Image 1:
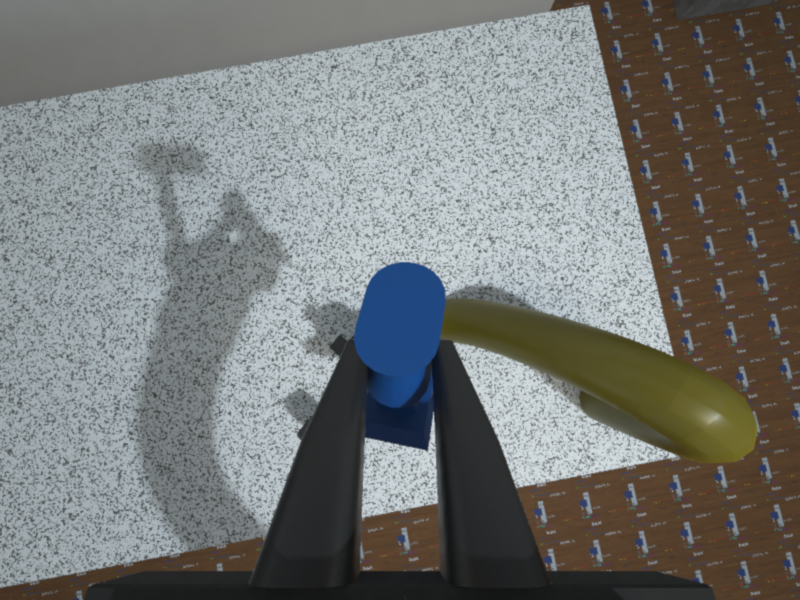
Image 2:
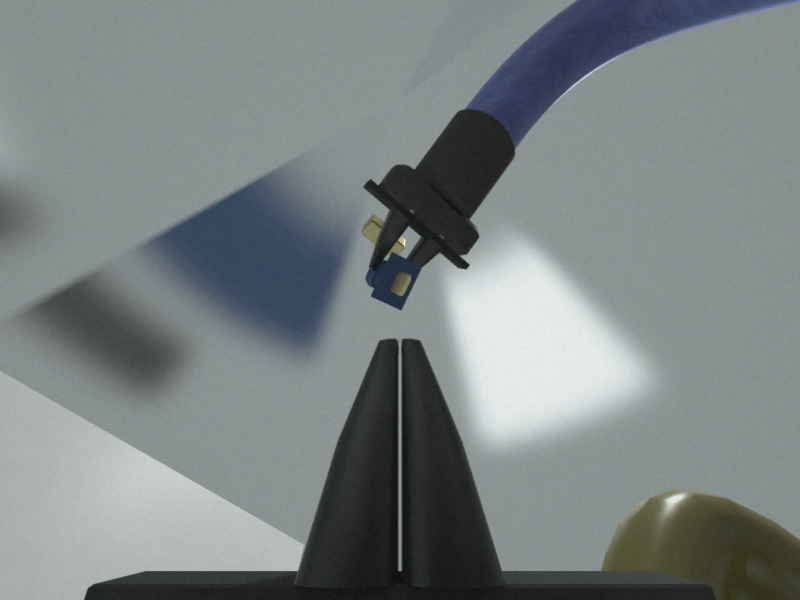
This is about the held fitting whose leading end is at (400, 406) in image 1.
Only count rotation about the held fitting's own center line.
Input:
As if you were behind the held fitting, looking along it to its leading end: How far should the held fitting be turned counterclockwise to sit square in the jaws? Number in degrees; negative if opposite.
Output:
+11.1
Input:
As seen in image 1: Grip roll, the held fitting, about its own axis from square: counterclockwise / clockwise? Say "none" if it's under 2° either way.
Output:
clockwise
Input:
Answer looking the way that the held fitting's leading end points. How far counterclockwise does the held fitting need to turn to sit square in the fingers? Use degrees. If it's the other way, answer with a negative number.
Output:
+11.1
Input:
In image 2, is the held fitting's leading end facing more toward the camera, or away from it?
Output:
toward
